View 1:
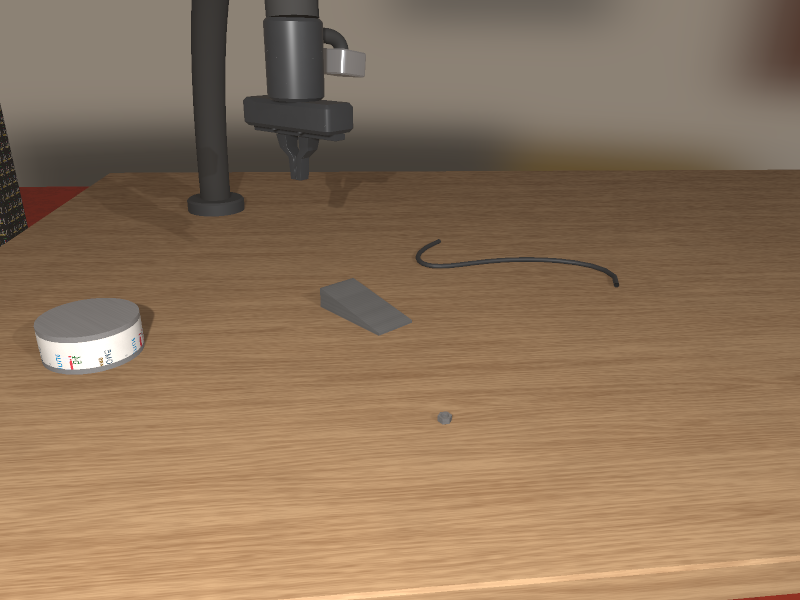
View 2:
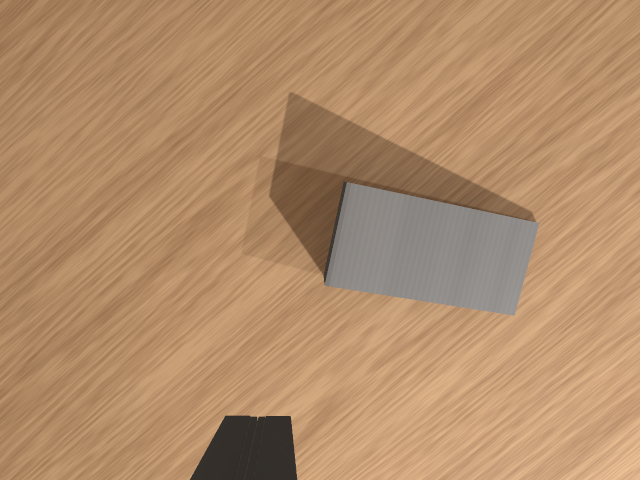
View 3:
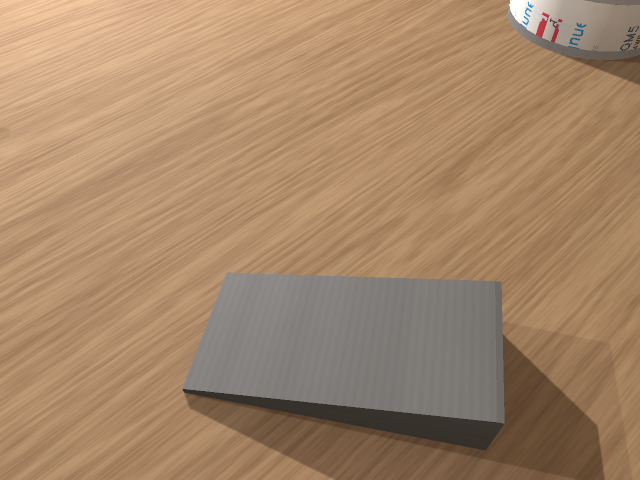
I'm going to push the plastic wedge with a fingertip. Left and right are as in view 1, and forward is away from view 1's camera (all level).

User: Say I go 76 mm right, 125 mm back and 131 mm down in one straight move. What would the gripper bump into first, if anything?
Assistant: Nothing
